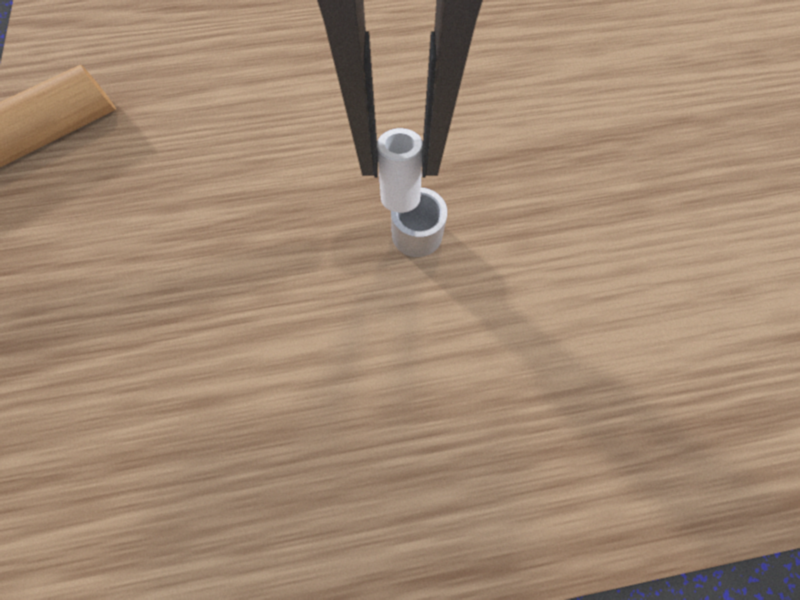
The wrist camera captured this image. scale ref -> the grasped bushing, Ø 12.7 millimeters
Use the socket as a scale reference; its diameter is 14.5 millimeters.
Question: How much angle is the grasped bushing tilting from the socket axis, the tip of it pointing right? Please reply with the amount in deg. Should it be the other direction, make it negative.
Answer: +0.9
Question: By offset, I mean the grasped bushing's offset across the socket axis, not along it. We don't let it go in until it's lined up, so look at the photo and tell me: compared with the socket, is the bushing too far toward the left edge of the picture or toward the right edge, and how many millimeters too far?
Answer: Toward the left edge, 6.3 mm
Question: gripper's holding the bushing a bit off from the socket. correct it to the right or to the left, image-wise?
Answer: to the right
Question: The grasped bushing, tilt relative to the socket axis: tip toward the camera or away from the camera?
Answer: toward
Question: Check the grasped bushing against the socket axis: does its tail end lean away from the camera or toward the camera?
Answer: away
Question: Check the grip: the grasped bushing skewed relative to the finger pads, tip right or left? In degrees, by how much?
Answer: right, 0.6 deg
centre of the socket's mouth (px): [419, 211]
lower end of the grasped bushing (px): [400, 197]
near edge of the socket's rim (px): [418, 230]
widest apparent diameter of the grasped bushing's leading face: 39 px
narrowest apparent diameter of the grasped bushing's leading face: 30 px
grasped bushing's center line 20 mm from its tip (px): [399, 147]
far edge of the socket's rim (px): [419, 193]
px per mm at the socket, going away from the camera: 2.6
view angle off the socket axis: 31.9 deg
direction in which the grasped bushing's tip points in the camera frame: [0.01, 0.46, 0.89]
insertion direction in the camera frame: [0.00, 0.33, 0.94]
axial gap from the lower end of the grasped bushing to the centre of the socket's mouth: 7.3 mm
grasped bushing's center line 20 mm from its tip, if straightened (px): [400, 155]
